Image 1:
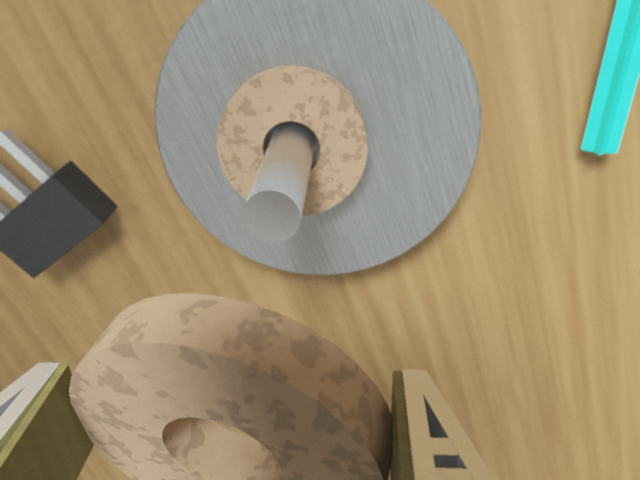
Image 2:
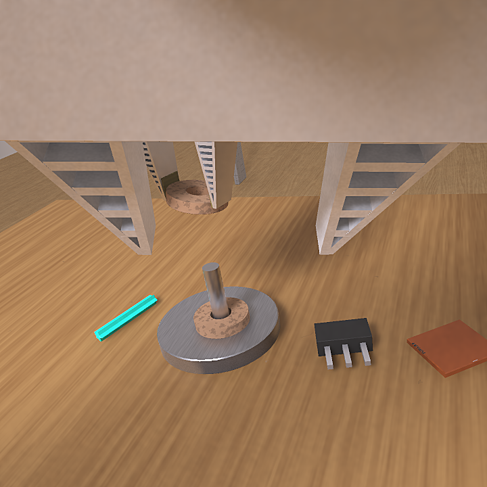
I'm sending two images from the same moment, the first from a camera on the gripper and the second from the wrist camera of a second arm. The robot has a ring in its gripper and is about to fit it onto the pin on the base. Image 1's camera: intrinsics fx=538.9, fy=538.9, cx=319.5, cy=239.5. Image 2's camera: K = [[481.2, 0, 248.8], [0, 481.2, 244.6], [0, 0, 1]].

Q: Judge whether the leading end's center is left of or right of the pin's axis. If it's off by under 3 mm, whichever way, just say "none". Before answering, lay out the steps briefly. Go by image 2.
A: Leading end at (197, 201), pin at (210, 266)
Gap along the axis ≈ 48.3 mm
Pushed straight on, it lands at (211, 263)
Its miss has a component of 1.4 px right
Scale that way ≈ 1.4 px/mm
Offset = 1.4 / 1.4 = 1.0 mm
Answer: none

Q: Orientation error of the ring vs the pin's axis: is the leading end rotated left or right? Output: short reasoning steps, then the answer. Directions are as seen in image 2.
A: Leading end at (197, 201)
10 mm back along its center line: (198, 187)
If it were straight, that would be at (194, 187)
The difference has a component of 3.6 px right
At about 1.5 px/mm, that's 3.6 / 1.5 = 2.4 mm
Its rear end leans asin(2.4 / 10) = 14° that way, so its leading end points left
Answer: Left

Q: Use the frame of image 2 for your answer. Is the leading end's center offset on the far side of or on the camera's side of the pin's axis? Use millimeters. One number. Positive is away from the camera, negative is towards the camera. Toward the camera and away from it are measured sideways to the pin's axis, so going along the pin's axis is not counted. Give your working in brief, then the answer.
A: Image 2: leading end at (197, 201), pin at (210, 266)
Image 1: leading end at (244, 404), pin at (271, 217)
Let g be the gap along the axis, d the offset away from image 2's camera, and s the offset to the right in image 2
s ≈ 1.0 mm
In image 2 it looks 44.8 mm out along the axis: 0.88 g + 0.47 d = 44.8
In image 1 it looks 3.6 mm across the axis (right is positive): 0.92 d - 0.39 s = 3.6
Solving: g = 48.6 mm, d = 4.3 mm
Answer: 4.3

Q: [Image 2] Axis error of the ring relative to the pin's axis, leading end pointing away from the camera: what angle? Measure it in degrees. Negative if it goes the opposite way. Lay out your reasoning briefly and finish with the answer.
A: If it were straight, the ring would be seen about 70° from end-on
It's seen about 67° from end-on
Its rear end leans 70 - 67 = 3° towards the camera, so its leading end points away from the camera
Answer: 3
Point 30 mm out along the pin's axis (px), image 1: (246, 302)
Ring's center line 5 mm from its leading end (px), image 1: (229, 436)
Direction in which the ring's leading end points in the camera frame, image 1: [0.26, -0.60, 0.75]
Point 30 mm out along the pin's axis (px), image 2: (202, 228)
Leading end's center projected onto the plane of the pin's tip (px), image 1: (284, 232)

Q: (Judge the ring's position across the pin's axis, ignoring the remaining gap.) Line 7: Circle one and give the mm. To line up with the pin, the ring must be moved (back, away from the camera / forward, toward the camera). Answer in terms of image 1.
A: Forward, toward the camera, 2.8 mm

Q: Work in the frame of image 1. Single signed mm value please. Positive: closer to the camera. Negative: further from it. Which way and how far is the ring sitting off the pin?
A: -2.8

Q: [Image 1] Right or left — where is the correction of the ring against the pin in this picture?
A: Left

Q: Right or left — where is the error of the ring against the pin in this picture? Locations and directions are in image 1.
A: Right
